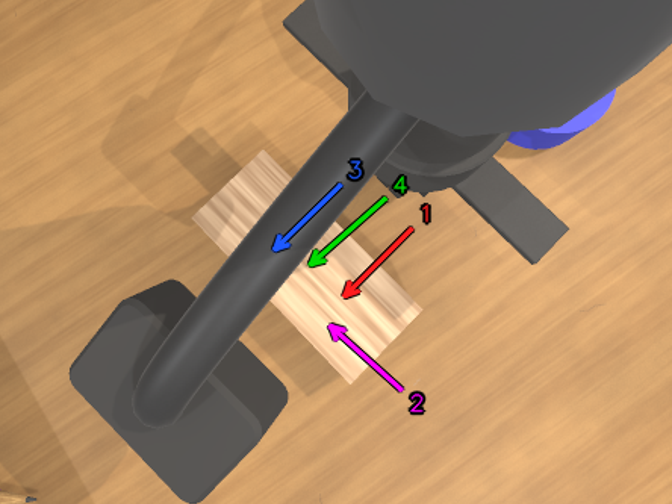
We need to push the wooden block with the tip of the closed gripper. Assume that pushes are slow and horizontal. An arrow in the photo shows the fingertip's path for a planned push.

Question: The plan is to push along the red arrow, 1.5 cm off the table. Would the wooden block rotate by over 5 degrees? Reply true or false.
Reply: true
